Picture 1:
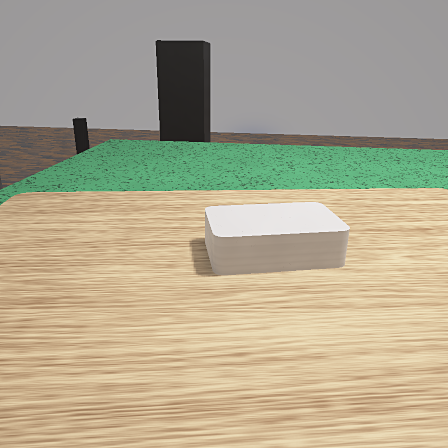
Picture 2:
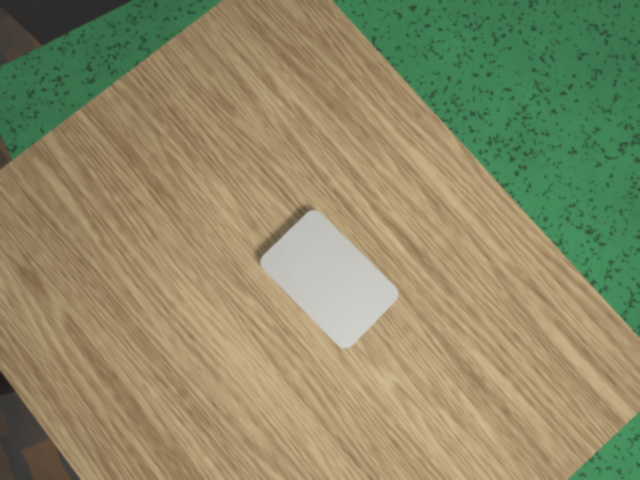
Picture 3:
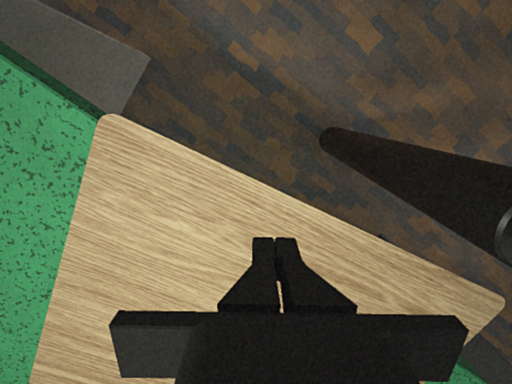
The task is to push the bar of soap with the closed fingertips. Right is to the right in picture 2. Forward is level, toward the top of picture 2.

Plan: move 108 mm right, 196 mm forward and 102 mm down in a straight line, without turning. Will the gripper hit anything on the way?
Yes.
